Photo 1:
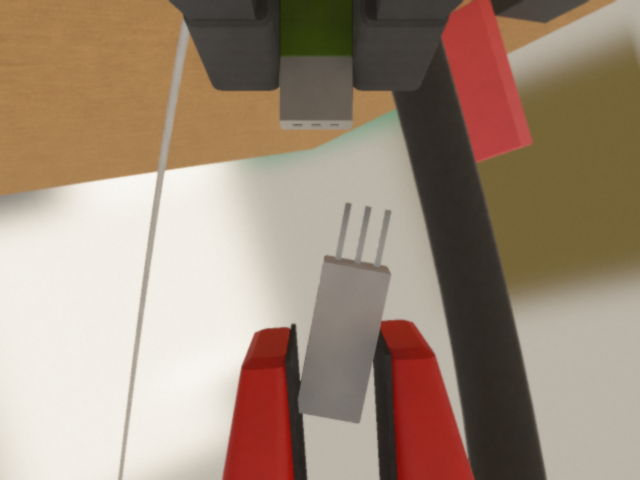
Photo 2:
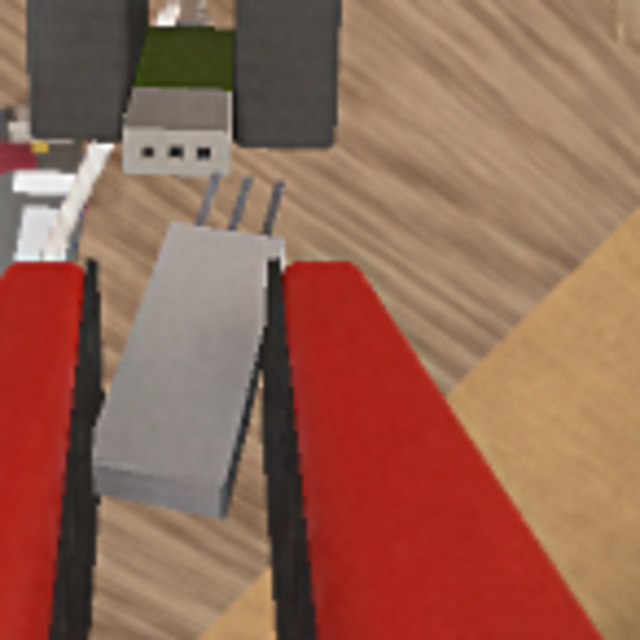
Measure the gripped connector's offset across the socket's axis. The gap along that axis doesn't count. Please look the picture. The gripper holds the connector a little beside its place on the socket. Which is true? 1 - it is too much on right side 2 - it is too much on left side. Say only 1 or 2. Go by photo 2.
1
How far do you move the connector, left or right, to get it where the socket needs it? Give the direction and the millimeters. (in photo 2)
6.3 mm left
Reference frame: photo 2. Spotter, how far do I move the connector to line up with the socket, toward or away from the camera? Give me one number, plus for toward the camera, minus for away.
-4.5 mm
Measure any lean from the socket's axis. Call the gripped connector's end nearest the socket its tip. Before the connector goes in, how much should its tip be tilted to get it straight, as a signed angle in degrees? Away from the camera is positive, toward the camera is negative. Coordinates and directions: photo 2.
+12.3°
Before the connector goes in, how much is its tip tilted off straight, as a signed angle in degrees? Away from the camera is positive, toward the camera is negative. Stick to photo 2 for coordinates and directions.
-12.3°
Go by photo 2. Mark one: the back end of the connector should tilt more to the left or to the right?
right
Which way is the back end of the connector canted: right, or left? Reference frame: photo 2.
It's canted left.
